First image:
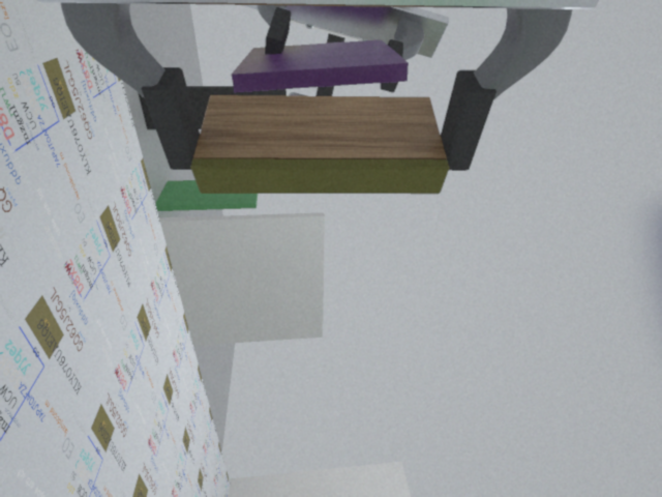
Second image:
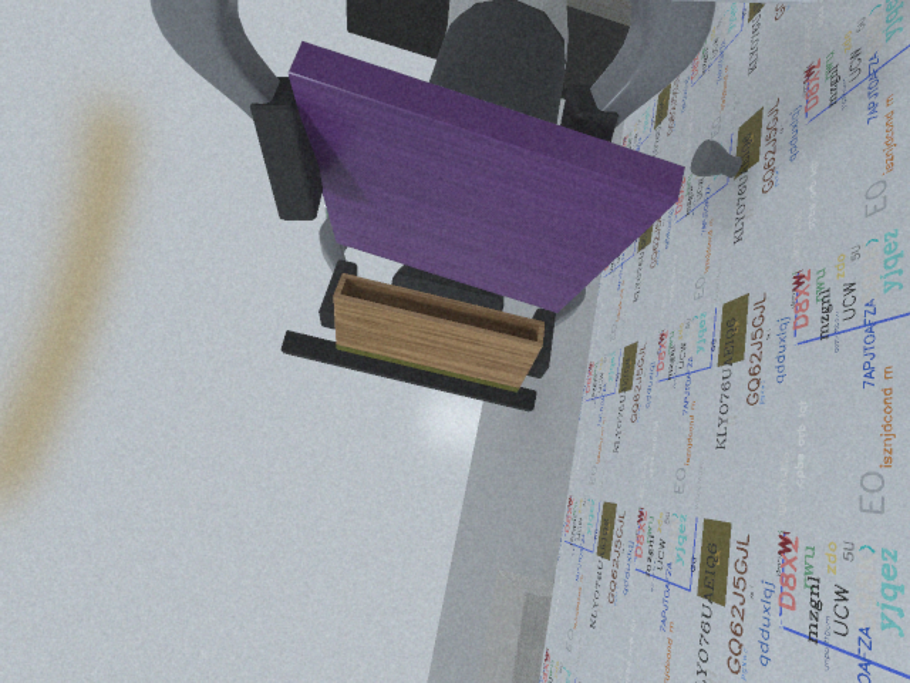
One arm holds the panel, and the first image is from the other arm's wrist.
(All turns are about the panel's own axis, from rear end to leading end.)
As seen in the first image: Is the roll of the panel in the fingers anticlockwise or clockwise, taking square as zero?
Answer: Anticlockwise
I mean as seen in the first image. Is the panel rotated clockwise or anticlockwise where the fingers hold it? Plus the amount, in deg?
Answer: Anticlockwise, 17 deg
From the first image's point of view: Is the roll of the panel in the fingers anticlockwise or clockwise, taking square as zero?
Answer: Anticlockwise
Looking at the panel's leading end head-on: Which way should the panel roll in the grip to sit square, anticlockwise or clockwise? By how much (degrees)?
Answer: Clockwise, 17 deg
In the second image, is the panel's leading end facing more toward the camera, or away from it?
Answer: Away
